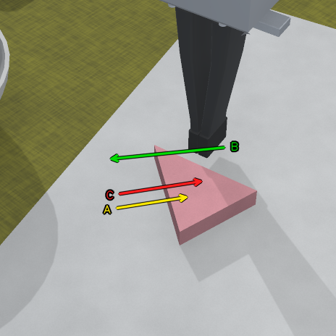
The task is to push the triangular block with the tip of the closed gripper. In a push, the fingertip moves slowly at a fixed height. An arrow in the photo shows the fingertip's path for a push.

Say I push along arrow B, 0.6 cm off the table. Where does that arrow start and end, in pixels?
From (223, 147) to (111, 158)

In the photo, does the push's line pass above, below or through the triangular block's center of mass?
Above it

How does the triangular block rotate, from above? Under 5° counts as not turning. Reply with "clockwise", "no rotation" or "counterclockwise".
counterclockwise
